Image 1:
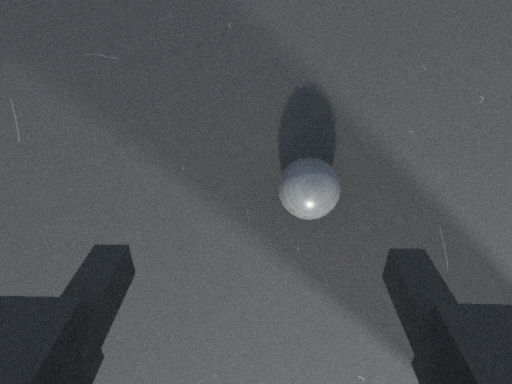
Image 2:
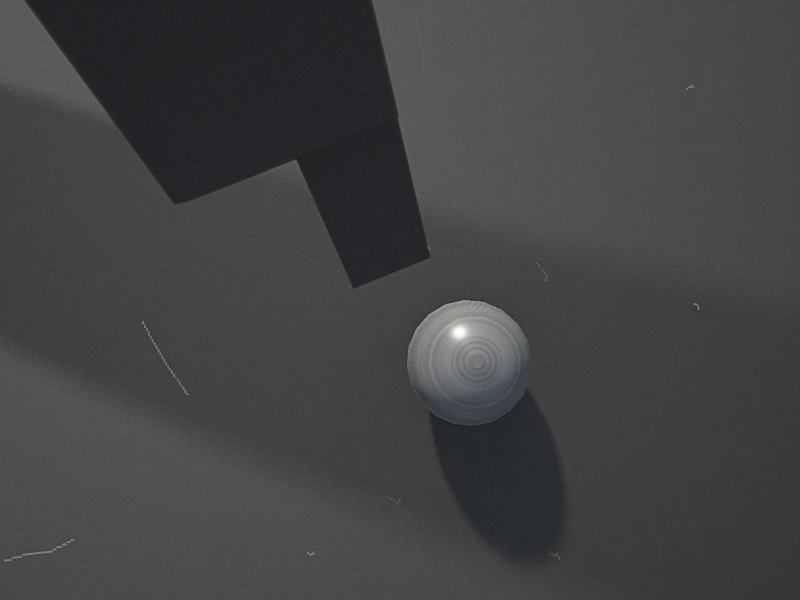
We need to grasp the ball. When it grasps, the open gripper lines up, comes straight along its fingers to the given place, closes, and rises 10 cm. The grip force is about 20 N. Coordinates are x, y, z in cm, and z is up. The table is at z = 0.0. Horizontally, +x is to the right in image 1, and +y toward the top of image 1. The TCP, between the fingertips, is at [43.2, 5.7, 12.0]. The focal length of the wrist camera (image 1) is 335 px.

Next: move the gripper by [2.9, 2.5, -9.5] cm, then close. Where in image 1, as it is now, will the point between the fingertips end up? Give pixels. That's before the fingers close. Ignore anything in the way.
[307, 186]

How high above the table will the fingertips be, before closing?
2.5 cm

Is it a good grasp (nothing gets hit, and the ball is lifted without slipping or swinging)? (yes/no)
yes
